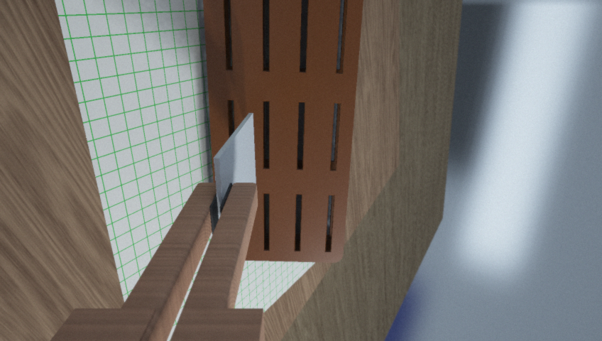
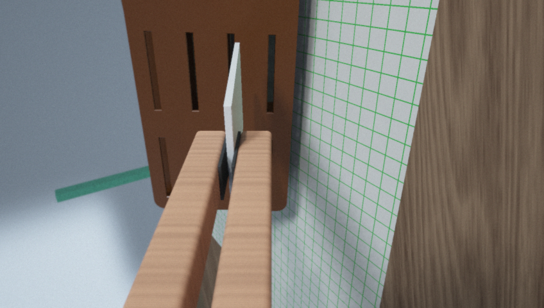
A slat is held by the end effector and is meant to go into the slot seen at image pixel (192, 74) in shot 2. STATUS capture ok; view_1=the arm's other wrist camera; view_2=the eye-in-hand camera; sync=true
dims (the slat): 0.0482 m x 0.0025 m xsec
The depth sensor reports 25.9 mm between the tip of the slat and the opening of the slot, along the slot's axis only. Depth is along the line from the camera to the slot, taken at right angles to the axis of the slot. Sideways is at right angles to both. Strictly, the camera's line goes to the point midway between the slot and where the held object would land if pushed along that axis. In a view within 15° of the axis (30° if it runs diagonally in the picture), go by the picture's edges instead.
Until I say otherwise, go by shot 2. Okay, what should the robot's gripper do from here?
Tilt the slat's back end 3 deg to the left, pivoting on its tip. Shift the slat 27.6 mm to the left and 15.4 mm away from the viewer. Then guide it straight in.
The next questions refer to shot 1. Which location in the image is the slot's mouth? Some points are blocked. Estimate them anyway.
(300, 136)
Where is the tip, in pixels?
(252, 149)
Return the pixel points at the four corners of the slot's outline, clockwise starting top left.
(298, 102), (304, 102), (302, 169), (296, 169)
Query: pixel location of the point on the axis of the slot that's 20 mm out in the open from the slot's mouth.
(300, 145)
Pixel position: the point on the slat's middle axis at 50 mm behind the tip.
(237, 176)
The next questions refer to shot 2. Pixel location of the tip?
(239, 86)
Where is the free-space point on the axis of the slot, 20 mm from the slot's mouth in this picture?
(185, 84)
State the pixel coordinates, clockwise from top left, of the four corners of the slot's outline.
(185, 32), (192, 33), (198, 111), (192, 110)
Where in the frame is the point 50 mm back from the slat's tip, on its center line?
(235, 122)
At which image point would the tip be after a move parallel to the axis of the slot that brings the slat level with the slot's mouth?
(242, 73)
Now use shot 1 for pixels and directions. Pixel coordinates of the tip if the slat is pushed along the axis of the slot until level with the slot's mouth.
(256, 137)
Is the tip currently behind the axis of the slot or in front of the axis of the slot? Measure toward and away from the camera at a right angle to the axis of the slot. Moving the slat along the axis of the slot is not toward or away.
Behind
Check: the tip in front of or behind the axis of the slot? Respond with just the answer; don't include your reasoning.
Behind
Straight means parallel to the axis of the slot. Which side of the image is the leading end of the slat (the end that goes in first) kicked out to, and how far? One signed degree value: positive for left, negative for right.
-3°
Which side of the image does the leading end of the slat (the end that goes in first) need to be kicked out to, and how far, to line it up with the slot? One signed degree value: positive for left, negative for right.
3°
